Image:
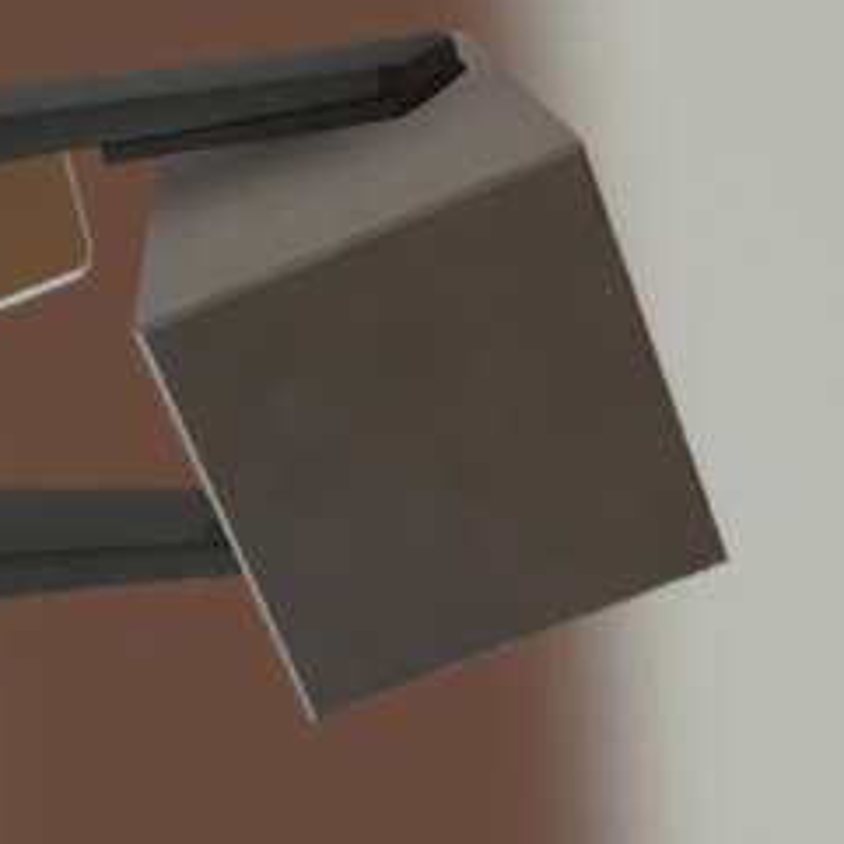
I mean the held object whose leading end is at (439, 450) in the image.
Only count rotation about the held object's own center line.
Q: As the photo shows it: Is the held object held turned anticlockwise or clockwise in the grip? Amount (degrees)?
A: 9° anticlockwise
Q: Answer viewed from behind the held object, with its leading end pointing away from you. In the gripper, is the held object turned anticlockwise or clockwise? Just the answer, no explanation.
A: clockwise
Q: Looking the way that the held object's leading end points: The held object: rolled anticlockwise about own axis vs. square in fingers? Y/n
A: no
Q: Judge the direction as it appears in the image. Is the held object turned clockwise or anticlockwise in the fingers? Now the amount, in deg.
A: 9° anticlockwise
